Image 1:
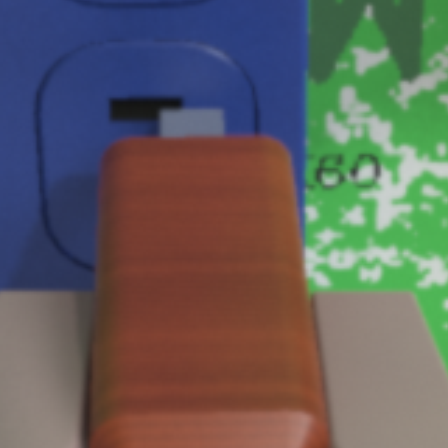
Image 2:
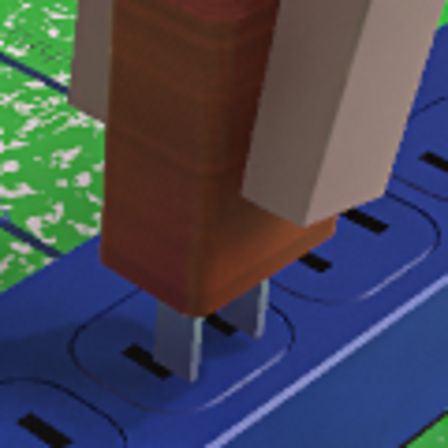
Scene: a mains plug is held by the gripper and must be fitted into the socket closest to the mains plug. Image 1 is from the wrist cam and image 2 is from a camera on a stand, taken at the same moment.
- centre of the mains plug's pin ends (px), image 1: (191, 167)
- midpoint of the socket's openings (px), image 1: (148, 162)
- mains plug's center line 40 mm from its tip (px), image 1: (202, 408)
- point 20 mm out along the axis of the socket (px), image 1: (145, 270)
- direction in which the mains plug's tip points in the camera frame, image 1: [-0.04, -0.51, 0.86]
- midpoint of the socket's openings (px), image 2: (181, 340)
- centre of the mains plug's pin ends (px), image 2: (208, 349)
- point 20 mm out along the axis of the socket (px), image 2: (189, 216)
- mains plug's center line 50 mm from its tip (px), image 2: (238, 16)
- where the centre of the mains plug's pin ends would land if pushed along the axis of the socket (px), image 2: (207, 355)
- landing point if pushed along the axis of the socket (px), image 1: (191, 162)
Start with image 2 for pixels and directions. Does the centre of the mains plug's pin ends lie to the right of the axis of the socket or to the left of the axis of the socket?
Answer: right
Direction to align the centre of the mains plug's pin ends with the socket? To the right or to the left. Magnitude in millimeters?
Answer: left, 3.5 mm
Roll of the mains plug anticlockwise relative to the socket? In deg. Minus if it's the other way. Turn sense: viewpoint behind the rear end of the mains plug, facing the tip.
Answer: -1
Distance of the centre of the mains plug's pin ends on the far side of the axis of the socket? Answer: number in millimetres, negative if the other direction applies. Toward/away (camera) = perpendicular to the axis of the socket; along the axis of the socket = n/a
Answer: -2.9
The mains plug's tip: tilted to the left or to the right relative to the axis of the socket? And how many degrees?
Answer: left, 1°
